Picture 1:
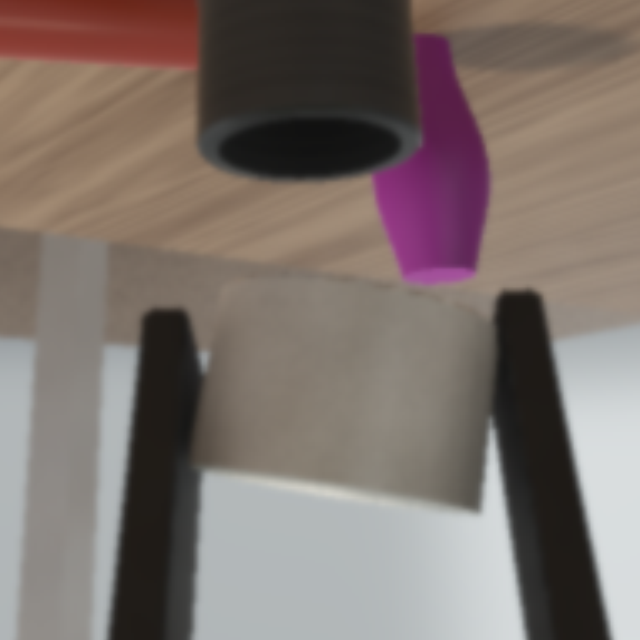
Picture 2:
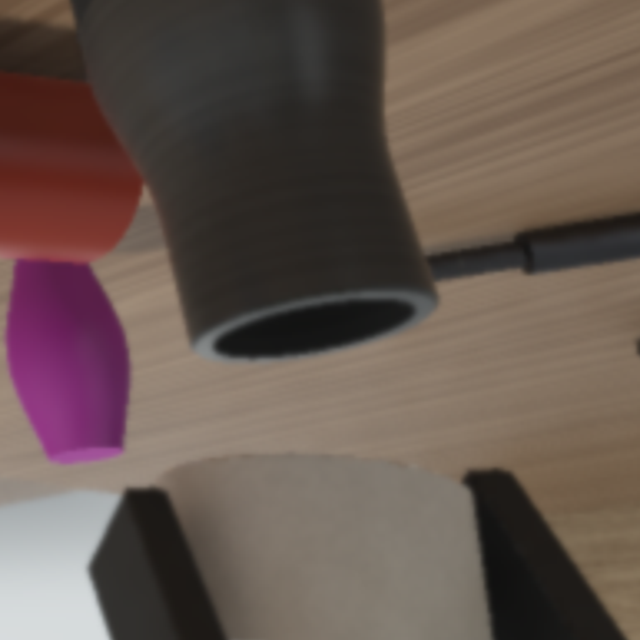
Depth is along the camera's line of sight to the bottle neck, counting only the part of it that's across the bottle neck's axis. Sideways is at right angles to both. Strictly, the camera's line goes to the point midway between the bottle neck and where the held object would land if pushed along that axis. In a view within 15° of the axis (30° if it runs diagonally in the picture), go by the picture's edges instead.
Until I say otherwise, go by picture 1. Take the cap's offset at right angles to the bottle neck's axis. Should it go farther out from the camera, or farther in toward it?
Farther in toward the camera, 13.8 mm.
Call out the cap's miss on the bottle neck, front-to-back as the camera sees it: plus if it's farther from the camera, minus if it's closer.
+13.8 mm
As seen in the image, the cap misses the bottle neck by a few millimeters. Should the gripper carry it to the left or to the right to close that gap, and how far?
To the left, 3.7 mm
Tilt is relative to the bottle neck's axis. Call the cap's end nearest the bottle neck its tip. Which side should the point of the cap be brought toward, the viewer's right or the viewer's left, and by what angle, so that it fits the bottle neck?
The viewer's left, 12°
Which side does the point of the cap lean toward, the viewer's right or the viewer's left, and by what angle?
The viewer's right, 12°
